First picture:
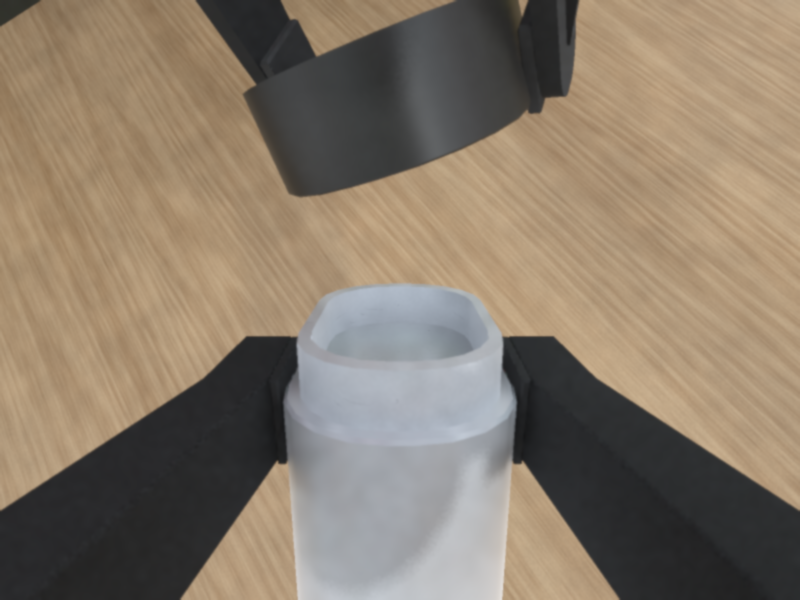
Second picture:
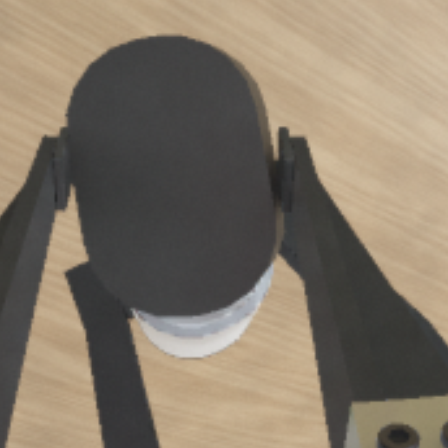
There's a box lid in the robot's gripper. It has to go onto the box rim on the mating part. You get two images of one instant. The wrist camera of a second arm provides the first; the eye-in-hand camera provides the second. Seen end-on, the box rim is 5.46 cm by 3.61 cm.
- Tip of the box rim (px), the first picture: (399, 314)
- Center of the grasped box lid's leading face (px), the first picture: (419, 133)
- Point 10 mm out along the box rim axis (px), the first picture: (399, 265)
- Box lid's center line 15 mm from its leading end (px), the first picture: (392, 46)
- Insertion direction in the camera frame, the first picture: [0.00, 0.96, 0.26]
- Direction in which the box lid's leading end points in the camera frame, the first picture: [0.33, 0.84, 0.43]
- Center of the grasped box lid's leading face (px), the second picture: (184, 173)
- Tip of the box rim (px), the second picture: (177, 222)
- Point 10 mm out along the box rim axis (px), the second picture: (176, 214)
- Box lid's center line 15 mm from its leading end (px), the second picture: (168, 177)
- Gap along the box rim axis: 34.6 mm
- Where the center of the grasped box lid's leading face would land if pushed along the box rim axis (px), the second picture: (185, 208)
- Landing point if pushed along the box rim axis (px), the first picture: (417, 311)

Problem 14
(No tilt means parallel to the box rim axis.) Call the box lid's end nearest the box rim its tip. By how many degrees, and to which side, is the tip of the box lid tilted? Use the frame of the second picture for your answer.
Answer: 12° to the right

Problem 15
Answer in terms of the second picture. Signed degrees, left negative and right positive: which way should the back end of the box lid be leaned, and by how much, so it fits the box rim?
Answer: +12°

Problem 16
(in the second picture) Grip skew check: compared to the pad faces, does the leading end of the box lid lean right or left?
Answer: Right

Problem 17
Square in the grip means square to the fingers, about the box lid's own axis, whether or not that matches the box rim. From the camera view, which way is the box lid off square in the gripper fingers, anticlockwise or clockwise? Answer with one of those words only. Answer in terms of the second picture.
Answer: anticlockwise

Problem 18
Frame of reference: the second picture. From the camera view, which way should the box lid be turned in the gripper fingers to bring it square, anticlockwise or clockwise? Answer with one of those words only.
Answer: clockwise

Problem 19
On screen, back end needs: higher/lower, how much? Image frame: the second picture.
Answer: Higher, 19°

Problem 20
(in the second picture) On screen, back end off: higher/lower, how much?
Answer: Lower, 19°

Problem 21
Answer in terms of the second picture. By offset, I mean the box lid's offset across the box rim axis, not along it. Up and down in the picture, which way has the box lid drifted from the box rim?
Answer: Up

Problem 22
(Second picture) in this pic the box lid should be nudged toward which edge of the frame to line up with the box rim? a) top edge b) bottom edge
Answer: b

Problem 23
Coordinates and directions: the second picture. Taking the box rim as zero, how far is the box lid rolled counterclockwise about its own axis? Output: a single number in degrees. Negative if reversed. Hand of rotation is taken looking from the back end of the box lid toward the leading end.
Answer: -19

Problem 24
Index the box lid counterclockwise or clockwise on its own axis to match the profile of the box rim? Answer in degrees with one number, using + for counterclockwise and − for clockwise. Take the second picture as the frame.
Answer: +19

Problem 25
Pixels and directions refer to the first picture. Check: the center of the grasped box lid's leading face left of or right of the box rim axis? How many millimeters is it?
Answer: Right, 3.6 mm

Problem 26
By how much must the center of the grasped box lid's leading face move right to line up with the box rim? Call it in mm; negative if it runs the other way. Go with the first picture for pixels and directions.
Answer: -3.6
